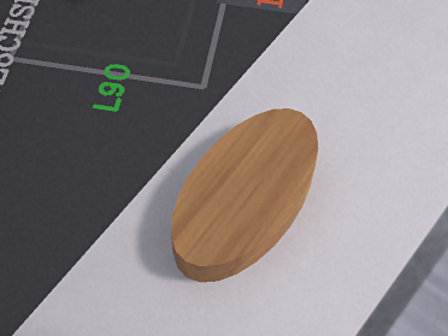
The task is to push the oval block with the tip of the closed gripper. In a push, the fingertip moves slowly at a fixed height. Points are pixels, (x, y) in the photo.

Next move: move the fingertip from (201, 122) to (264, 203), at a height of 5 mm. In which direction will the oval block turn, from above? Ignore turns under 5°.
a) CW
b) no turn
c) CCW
a
